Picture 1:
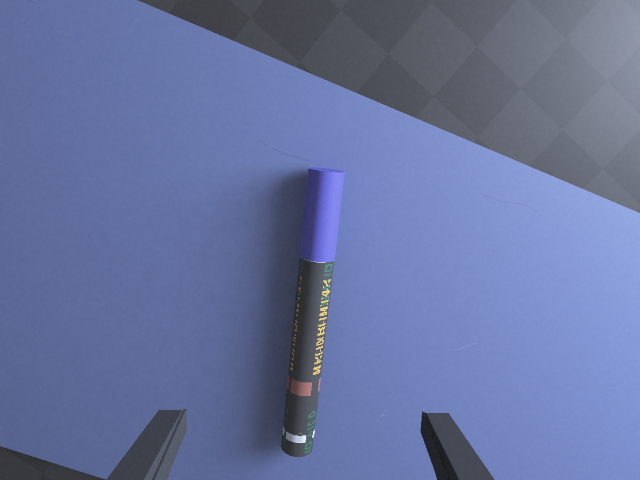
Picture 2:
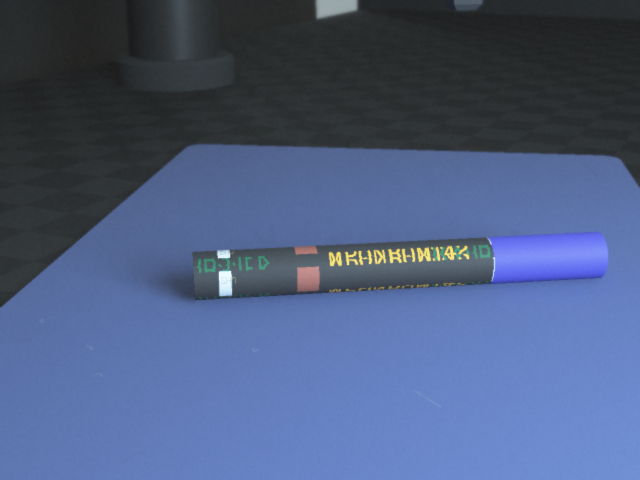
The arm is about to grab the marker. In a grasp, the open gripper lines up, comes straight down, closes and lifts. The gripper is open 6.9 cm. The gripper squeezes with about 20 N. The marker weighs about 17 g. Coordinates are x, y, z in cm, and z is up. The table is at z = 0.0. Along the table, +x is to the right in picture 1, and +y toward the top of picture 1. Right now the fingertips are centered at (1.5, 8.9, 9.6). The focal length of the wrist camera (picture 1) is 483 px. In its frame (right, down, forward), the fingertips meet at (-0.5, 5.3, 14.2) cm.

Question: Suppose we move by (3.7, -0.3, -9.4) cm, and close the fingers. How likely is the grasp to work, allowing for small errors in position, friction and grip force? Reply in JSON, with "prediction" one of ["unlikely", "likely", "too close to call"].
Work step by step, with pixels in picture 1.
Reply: Open fingertips: (311, 308) and (452, 310)
Their height above the table: 0.2 cm
Way in: a finger hits the marker at (310, 322).
Answer: {"prediction": "unlikely"}

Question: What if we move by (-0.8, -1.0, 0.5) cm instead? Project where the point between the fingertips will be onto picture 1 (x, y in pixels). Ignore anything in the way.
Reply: (276, 459)

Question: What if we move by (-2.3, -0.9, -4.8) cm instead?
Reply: (247, 368)

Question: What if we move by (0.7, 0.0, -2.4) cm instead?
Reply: (325, 378)

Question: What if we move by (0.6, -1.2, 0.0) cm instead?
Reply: (323, 456)
